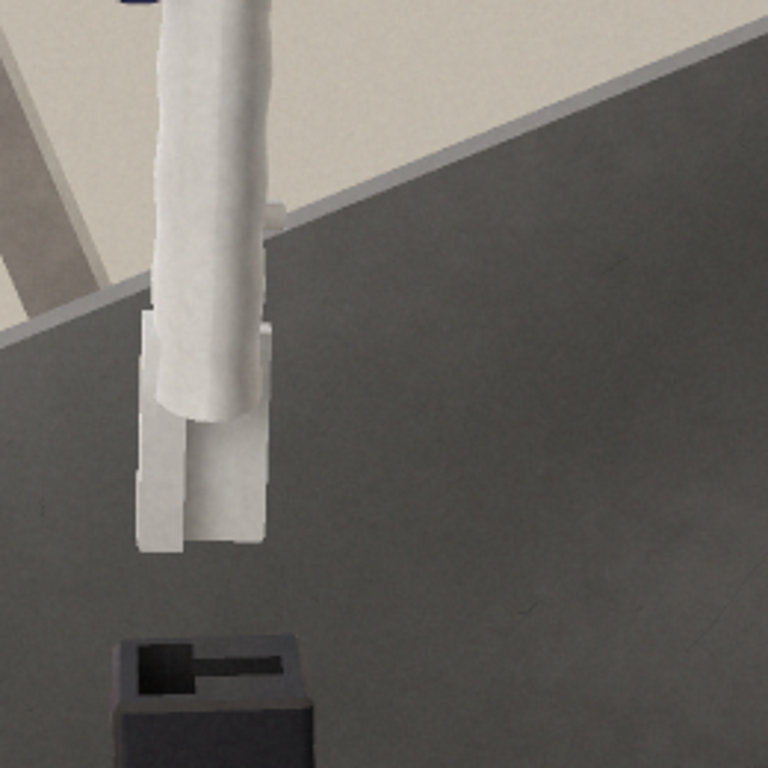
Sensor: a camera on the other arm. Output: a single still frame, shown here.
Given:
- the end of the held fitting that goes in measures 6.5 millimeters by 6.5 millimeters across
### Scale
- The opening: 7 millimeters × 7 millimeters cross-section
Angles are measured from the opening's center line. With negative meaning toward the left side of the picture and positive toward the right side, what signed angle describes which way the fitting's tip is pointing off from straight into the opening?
-3°
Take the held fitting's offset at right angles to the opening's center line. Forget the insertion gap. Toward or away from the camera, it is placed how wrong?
Too far away from the camera
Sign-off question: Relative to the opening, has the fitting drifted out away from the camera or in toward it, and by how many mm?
Out away from the camera, 9.7 mm
